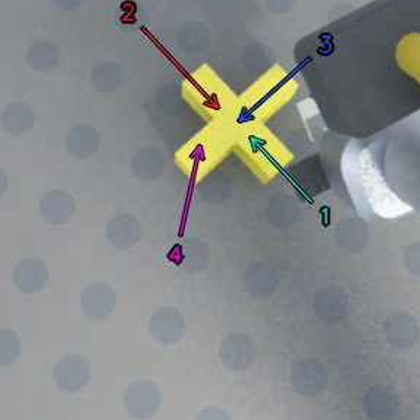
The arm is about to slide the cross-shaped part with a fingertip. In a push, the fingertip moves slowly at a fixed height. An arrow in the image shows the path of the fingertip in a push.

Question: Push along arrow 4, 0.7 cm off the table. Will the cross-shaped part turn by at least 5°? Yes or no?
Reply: Yes
